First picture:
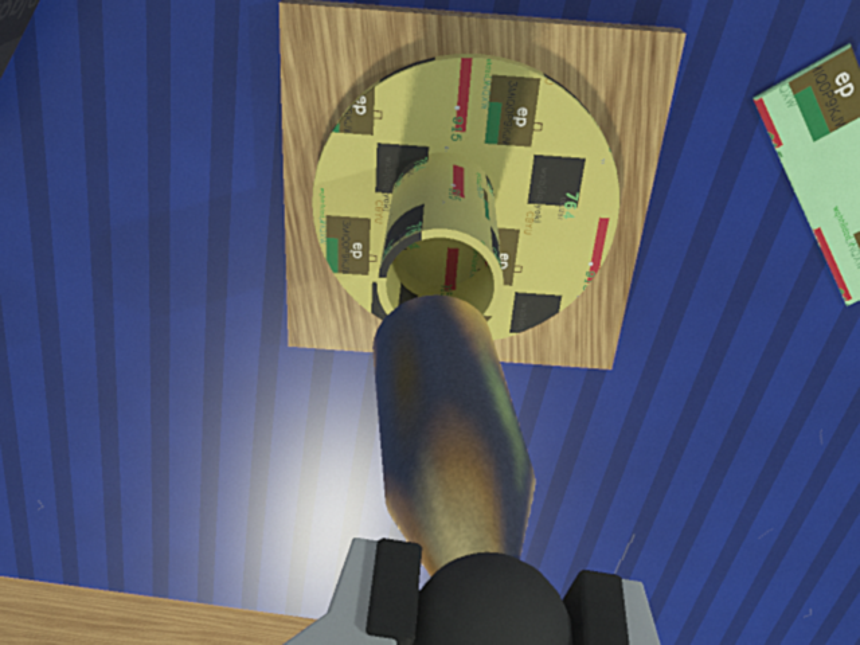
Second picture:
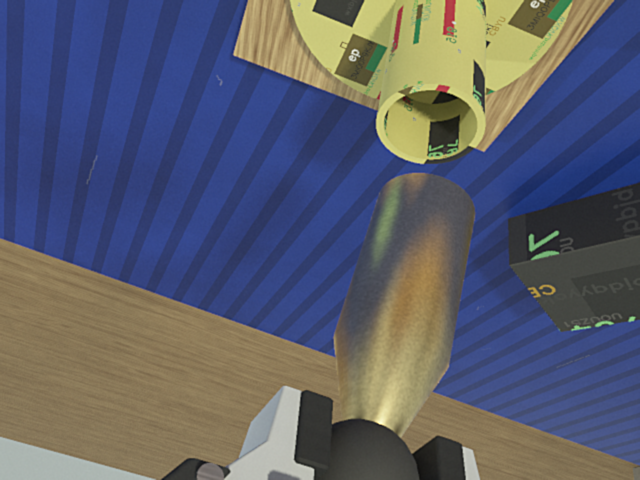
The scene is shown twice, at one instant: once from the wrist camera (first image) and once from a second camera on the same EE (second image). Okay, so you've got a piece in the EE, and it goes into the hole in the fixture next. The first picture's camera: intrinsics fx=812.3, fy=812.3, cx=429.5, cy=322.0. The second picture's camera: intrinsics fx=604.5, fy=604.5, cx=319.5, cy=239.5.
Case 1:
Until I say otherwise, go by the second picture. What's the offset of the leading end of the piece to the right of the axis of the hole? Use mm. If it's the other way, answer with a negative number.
1
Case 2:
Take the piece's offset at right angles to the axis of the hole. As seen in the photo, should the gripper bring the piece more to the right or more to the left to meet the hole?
It should bring it more to the left.
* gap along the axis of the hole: 32 mm
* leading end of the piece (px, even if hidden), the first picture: (432, 345)
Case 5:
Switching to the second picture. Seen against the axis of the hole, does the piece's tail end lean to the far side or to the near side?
near side
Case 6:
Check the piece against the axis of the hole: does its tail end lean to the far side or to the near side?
near side
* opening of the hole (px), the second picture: (429, 126)
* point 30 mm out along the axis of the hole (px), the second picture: (423, 199)
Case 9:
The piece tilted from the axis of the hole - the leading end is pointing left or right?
right
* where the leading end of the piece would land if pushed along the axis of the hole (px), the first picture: (435, 281)
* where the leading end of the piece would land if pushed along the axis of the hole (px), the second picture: (431, 131)
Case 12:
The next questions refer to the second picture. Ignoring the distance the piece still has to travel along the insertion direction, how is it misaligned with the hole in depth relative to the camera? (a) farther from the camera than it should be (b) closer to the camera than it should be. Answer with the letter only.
a
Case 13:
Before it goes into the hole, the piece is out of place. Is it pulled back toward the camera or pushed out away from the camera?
Pushed out
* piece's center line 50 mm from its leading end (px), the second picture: (388, 358)
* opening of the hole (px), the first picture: (440, 286)
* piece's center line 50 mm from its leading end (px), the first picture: (461, 499)
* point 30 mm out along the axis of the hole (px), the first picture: (438, 347)
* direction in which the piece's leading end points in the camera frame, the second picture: [0.28, -0.74, 0.61]
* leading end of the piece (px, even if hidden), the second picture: (425, 208)
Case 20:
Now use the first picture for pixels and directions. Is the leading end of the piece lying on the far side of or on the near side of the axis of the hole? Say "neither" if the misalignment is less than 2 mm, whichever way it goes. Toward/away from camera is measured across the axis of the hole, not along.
neither
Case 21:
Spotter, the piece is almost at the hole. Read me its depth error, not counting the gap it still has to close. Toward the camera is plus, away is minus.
+1 mm
